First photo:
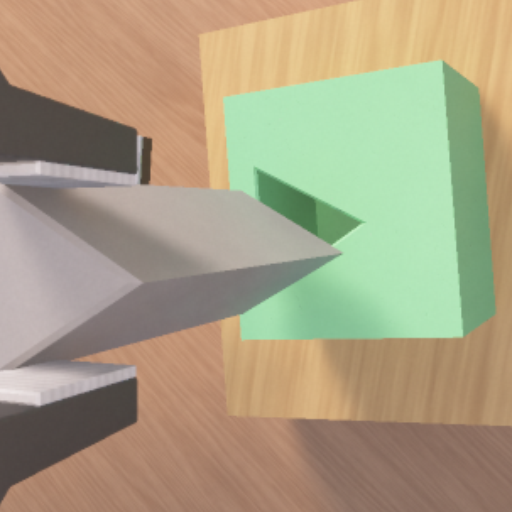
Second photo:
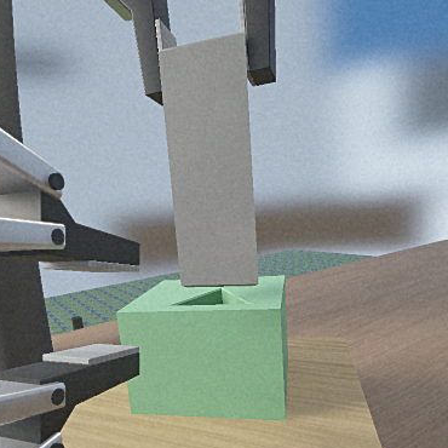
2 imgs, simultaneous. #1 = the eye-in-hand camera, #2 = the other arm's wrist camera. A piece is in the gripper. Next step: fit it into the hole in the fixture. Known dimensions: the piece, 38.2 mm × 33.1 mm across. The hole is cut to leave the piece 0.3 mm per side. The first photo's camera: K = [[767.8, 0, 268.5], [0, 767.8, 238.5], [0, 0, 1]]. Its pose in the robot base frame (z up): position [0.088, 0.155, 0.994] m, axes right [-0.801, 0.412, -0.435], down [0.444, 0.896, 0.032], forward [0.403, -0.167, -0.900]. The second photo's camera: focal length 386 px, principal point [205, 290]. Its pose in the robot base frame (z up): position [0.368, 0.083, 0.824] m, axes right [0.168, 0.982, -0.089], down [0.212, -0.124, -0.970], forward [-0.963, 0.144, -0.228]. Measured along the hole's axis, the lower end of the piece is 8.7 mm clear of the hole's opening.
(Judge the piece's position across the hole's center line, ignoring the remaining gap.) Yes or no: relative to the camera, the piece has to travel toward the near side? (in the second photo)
No
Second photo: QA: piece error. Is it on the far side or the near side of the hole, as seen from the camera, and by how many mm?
Near side, 3.5 mm
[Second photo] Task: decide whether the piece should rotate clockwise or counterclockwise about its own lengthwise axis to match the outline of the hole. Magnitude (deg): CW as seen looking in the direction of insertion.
Counterclockwise, 4 degrees
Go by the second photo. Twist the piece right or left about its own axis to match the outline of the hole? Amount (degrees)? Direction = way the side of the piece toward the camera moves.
Right, 4 degrees
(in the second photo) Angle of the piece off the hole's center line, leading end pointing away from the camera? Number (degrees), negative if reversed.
-1
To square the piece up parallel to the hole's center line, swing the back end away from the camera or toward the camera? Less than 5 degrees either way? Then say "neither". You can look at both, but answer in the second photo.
neither
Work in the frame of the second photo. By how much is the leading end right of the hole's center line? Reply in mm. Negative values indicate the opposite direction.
+6.3
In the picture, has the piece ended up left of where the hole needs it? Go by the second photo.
No
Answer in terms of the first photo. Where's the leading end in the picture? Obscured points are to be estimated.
[276, 252]
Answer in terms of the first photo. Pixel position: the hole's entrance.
[292, 228]
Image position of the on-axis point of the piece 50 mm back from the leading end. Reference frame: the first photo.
[193, 262]
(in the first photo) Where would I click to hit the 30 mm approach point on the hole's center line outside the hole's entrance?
[249, 230]
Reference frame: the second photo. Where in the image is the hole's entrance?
[213, 298]
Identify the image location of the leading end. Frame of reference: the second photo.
[224, 282]
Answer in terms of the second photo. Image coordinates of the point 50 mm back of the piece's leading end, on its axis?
[216, 179]
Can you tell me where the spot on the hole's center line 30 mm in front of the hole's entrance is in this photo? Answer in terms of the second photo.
[208, 240]
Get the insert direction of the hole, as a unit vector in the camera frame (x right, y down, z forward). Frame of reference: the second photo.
[0.09, 0.97, 0.23]
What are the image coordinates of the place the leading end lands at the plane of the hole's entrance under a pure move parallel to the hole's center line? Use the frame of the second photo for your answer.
[225, 299]
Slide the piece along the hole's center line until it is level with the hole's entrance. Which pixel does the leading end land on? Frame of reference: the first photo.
[288, 251]
